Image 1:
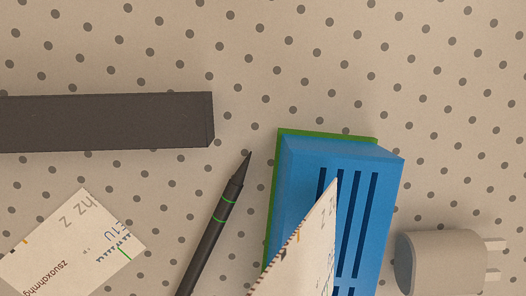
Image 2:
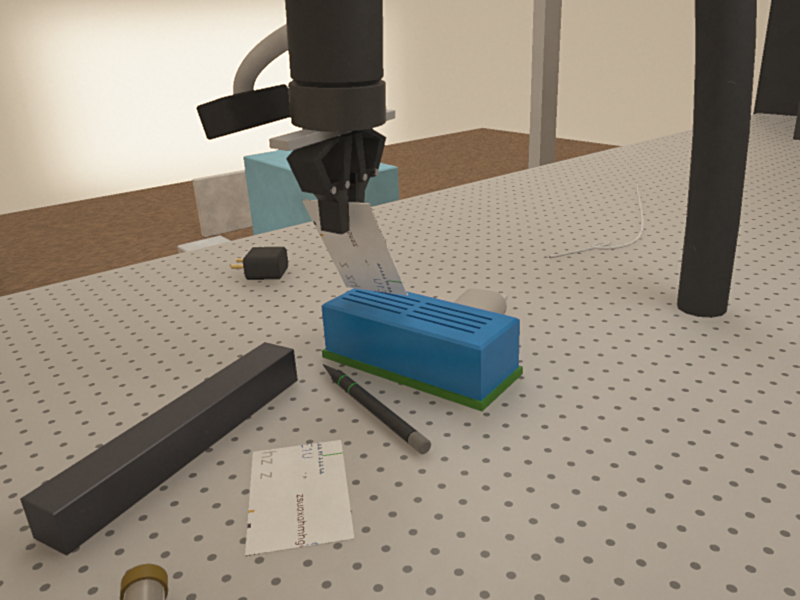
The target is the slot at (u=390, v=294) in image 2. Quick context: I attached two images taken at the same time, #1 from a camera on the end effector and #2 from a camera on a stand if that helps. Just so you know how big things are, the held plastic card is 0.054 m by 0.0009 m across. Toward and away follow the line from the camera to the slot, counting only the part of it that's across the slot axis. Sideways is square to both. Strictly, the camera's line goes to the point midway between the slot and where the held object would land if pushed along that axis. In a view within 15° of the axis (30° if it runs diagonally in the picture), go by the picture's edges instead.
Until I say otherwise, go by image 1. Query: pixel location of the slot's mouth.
x=364, y=227
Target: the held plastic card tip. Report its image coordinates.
x=334, y=235
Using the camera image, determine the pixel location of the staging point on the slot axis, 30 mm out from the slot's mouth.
x=391, y=265
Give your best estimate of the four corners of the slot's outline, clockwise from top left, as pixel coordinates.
x=372, y=172, x=378, y=172, x=356, y=278, x=351, y=278
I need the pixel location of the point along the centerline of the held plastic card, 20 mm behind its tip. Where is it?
x=323, y=258
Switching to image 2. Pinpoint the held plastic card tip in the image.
x=376, y=291
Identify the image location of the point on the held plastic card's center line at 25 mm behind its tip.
x=365, y=267
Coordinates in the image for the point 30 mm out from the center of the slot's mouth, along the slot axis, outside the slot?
x=388, y=257
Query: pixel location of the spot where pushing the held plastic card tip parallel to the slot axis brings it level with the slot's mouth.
x=377, y=302
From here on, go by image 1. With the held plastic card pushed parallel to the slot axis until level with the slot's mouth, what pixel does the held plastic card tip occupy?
x=329, y=225
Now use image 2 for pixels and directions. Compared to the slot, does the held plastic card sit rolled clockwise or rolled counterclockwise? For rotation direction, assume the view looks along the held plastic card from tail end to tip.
counterclockwise
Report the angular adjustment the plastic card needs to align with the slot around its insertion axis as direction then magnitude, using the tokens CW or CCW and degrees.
CW 7
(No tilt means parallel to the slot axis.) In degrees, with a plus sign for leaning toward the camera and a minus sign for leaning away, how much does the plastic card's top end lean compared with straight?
+21°
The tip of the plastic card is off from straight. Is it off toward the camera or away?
away
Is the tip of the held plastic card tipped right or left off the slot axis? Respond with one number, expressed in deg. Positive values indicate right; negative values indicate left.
15
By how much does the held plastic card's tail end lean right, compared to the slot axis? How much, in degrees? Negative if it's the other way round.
-15
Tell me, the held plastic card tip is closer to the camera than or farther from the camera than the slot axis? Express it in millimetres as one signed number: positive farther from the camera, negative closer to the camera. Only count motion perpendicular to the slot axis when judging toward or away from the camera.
-13.4
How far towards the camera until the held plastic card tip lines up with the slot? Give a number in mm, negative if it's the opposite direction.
-13.4
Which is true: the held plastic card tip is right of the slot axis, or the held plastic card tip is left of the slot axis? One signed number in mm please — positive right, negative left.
-10.4
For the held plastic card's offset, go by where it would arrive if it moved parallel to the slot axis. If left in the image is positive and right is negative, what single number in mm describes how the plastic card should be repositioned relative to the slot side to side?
-10.4 mm
